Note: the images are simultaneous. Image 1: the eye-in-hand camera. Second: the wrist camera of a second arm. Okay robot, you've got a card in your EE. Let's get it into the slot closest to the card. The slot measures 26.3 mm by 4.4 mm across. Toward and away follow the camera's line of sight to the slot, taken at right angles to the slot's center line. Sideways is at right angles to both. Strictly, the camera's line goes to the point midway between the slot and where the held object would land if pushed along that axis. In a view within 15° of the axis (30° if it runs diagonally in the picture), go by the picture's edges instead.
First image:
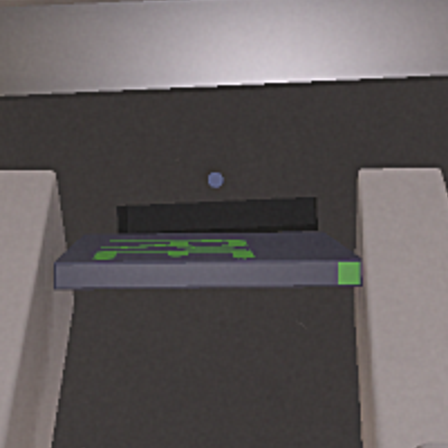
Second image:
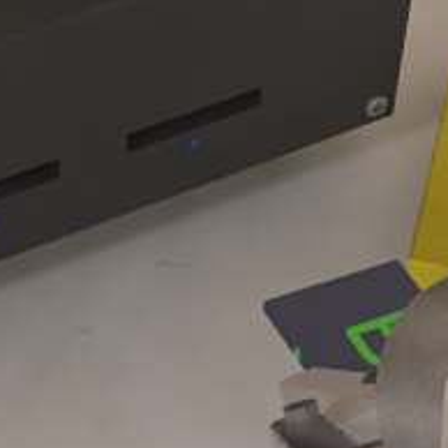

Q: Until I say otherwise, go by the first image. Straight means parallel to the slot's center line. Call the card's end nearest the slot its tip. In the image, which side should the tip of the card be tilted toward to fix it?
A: Right

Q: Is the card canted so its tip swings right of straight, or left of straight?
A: Left

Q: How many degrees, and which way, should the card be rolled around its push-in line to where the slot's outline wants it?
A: 2° counterclockwise.

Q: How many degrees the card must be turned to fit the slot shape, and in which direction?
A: 2° counterclockwise
